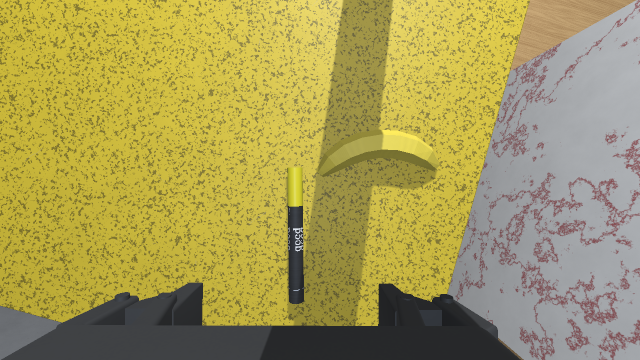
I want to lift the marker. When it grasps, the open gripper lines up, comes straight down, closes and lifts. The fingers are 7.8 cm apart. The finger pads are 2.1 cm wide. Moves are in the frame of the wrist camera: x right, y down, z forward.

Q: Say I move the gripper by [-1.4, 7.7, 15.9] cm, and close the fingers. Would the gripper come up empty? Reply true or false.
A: false

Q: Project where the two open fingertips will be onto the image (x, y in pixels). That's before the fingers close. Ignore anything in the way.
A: [257, 306] and [331, 306]

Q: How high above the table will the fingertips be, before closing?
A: 0.8 cm

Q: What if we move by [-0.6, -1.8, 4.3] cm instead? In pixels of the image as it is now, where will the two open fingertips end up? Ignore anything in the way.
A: [224, 242] and [352, 244]

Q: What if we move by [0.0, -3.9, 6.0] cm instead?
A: [242, 205] and [358, 206]
